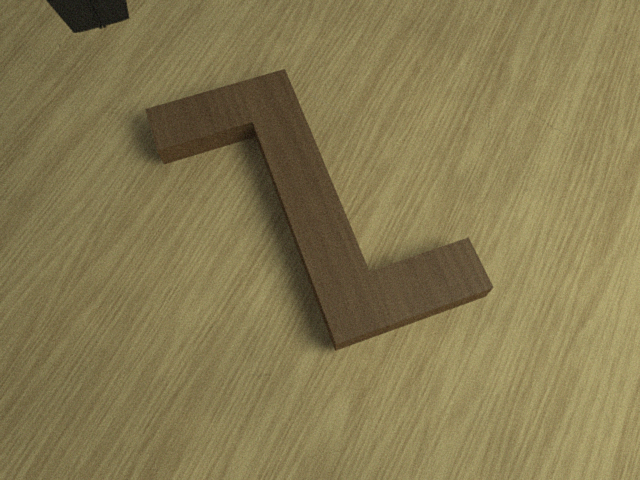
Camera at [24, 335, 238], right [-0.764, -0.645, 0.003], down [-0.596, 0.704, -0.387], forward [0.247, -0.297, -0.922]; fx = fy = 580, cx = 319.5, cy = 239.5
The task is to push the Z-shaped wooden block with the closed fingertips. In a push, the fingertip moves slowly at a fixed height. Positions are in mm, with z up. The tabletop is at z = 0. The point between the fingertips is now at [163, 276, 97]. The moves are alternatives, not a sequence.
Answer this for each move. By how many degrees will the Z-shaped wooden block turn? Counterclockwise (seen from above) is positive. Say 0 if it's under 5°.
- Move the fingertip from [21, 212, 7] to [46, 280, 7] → -31
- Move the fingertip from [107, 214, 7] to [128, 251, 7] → 22
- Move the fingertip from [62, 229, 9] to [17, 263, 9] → -14
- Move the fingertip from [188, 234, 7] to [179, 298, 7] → 19
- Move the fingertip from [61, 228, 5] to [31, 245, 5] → -7
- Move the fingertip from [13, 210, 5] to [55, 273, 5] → -27
